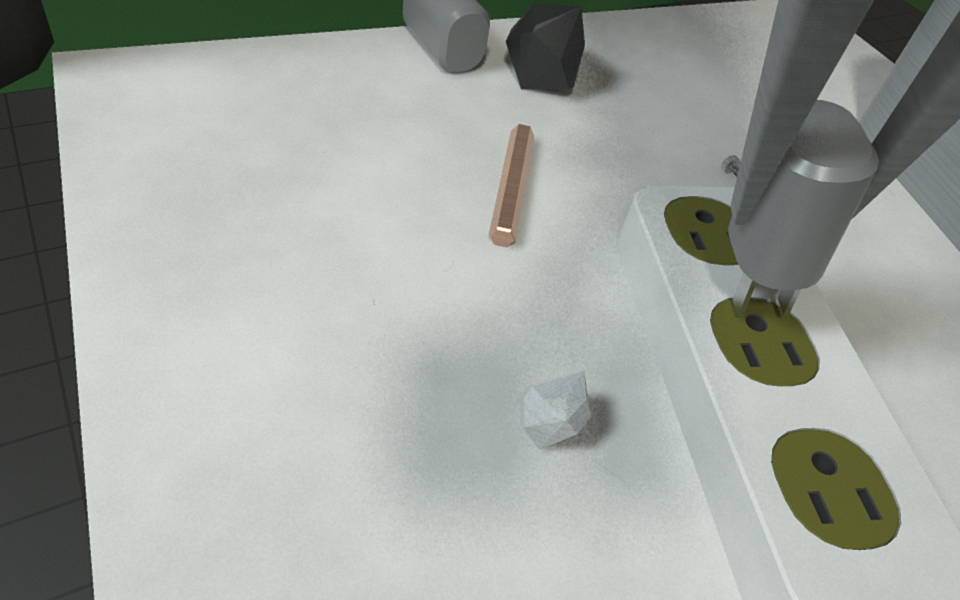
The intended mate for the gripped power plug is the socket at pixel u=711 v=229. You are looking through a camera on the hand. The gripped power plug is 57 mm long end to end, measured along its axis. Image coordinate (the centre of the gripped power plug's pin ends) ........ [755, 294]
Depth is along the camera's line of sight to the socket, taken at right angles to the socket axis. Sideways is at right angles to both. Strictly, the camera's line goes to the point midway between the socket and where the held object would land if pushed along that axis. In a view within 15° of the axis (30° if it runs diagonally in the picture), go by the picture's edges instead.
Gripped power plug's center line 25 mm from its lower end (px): [781, 232]
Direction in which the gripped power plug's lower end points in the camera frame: [0.02, 0.64, 0.76]
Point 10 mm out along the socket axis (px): [723, 205]
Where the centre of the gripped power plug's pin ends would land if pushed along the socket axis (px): [751, 300]
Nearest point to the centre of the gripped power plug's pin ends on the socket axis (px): [714, 222]
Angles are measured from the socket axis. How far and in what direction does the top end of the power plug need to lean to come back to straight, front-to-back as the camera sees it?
5.9° away from the camera
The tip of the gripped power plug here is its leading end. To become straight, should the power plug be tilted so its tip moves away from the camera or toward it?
It should be tilted so its tip moves toward the camera.
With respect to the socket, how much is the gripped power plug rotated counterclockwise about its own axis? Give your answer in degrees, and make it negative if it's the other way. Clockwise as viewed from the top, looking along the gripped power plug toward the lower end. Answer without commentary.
-7.3
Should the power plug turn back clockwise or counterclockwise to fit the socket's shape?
counterclockwise
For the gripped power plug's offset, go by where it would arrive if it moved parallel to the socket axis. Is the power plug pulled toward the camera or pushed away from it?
pulled
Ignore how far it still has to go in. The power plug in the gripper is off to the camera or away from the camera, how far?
To the camera, 22 mm.
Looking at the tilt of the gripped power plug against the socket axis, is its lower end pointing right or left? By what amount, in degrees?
6.8° right
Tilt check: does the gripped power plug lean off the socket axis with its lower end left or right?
Right
